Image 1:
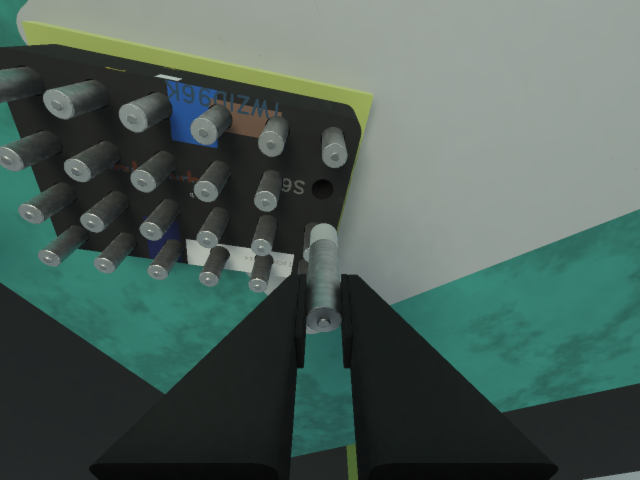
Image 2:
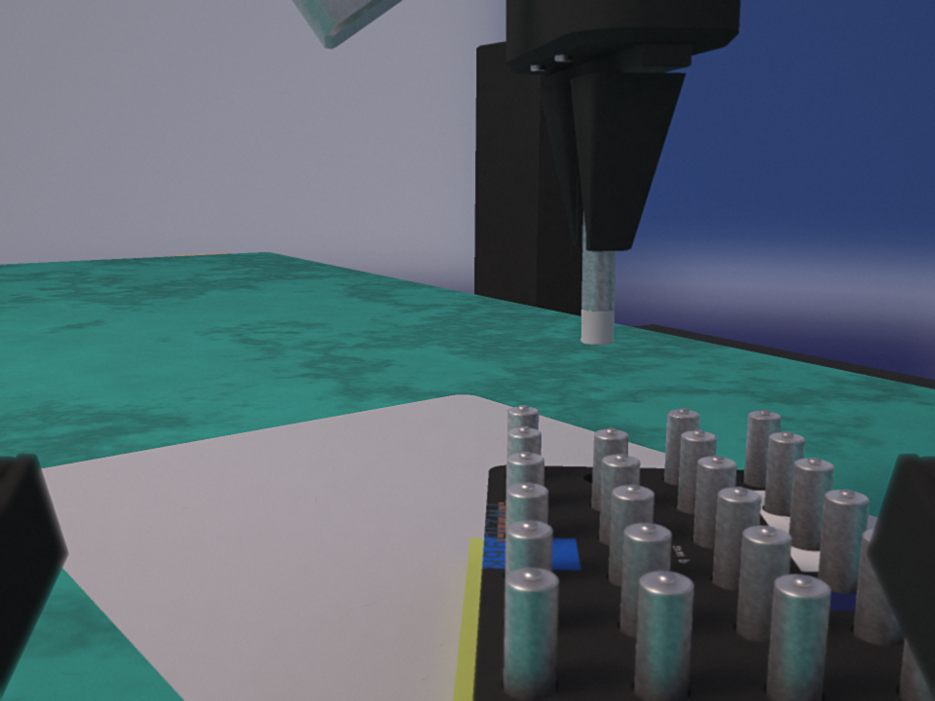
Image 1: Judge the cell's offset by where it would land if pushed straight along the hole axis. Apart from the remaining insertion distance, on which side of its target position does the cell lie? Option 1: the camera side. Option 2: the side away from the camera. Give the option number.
1
